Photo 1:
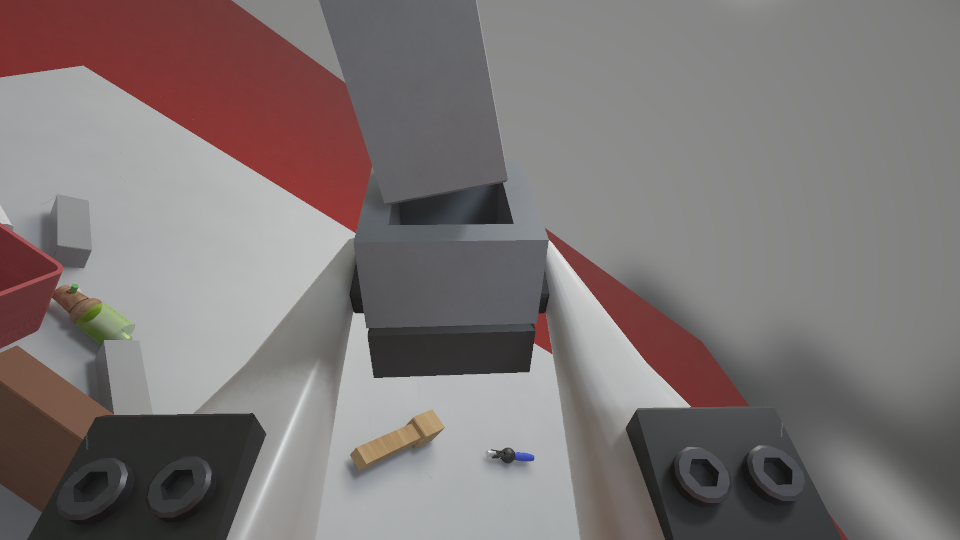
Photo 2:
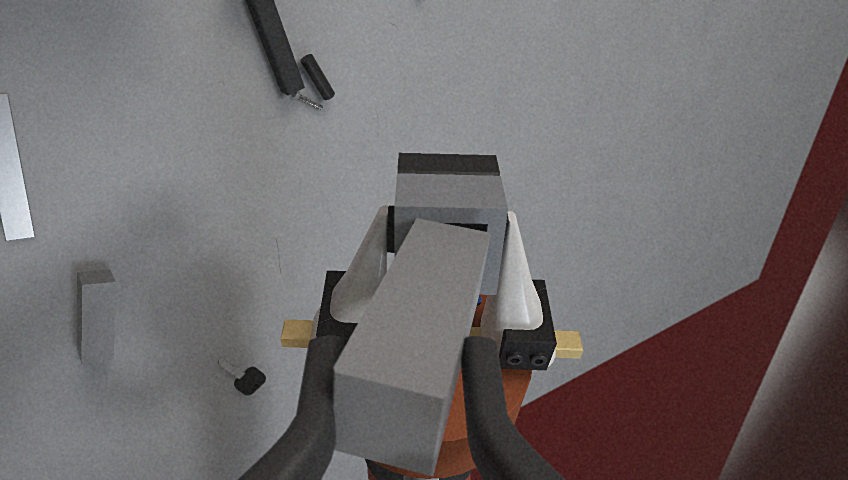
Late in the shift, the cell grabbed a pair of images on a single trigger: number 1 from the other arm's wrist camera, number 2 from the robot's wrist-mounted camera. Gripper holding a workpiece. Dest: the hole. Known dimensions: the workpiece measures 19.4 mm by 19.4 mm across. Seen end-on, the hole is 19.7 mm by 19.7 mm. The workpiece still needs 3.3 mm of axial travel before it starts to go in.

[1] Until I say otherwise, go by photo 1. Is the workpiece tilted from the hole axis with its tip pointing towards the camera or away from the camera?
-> Towards
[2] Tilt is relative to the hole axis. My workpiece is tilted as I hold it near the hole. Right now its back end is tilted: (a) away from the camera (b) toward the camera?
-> a
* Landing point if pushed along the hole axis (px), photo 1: (449, 191)
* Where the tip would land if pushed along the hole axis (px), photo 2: (448, 249)
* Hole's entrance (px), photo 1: (450, 195)
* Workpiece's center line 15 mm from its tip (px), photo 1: (427, 83)
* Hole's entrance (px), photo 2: (448, 253)
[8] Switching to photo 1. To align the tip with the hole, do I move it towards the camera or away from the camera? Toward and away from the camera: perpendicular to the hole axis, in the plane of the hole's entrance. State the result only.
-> Towards
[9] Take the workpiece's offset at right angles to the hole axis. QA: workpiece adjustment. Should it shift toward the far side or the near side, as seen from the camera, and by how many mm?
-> Near side, 1.2 mm
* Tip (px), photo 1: (449, 174)
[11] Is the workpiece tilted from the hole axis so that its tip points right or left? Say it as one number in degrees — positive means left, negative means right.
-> -13
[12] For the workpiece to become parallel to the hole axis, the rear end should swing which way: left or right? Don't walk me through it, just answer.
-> Right
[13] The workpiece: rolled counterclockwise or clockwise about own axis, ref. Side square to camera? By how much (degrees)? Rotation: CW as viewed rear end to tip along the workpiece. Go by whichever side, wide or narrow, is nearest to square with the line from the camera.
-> 7° clockwise
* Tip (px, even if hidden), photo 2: (448, 257)
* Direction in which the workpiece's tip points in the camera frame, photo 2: [0.22, -0.45, 0.87]
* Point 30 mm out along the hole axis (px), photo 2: (452, 332)
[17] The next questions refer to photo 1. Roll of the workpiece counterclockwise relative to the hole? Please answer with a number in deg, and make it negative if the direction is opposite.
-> -4
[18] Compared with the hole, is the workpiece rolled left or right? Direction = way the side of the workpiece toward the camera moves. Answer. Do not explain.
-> Left
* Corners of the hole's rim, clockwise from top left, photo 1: (396, 170), (499, 170), (513, 223), (388, 225)
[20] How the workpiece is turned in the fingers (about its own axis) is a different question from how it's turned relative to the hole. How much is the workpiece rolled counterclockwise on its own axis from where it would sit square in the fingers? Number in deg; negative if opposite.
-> -5
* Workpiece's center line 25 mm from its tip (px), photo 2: (428, 309)
